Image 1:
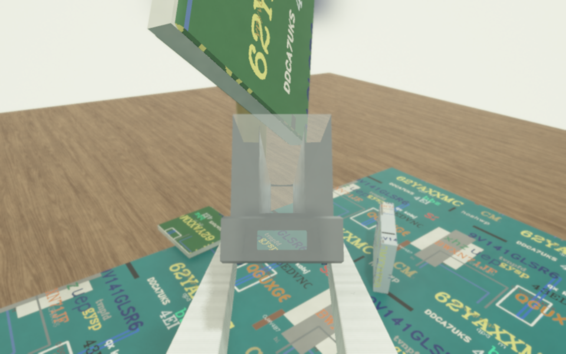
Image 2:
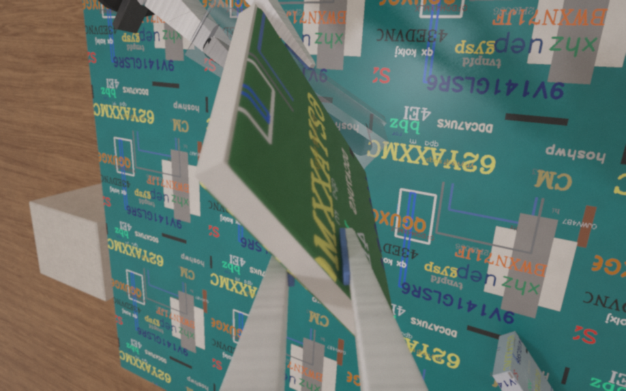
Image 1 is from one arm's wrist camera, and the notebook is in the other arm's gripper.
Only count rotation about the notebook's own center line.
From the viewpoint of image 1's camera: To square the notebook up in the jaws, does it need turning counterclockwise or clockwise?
counterclockwise
